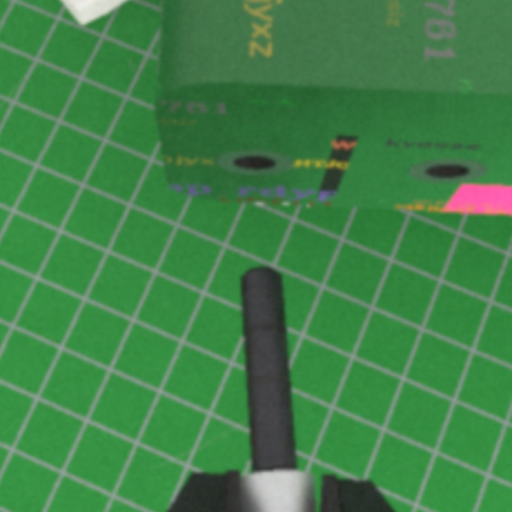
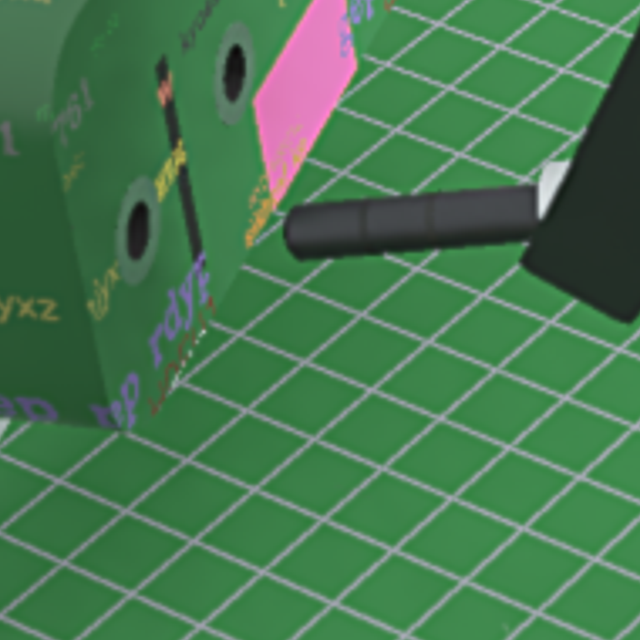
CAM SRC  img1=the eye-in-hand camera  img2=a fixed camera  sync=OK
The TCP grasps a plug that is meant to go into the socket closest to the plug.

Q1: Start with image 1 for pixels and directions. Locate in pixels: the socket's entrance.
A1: [254, 162]
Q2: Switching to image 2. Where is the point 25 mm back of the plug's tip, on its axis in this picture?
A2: [510, 214]
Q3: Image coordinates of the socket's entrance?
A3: [137, 230]
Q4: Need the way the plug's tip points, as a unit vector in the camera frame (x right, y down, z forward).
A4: [-0.97, 0.09, 0.22]
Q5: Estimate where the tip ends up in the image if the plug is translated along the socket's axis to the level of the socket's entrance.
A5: [142, 218]
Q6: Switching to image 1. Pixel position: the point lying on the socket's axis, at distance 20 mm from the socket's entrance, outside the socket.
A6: [249, 290]
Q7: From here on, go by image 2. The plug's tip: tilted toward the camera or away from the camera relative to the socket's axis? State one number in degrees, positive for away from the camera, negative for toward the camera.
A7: +1
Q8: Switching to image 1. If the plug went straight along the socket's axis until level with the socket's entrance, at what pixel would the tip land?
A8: [264, 162]
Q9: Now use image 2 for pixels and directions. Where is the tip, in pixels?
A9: [290, 233]
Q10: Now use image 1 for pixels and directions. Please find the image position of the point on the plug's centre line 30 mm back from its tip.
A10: [275, 478]
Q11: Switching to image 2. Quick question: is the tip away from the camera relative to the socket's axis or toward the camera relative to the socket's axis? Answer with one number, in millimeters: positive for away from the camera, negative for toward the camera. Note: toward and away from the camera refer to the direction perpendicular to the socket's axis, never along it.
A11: +1
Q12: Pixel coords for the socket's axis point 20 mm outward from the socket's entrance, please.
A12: [311, 248]
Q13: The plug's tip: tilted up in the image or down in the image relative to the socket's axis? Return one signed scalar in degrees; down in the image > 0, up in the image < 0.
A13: +10
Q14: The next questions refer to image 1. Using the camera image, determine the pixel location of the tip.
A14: [260, 271]
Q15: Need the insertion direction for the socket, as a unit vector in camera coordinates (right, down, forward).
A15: [0.04, -0.96, 0.28]
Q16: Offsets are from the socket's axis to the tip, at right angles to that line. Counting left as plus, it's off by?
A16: -2 mm
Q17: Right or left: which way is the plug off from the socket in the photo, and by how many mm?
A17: Right, 2 mm
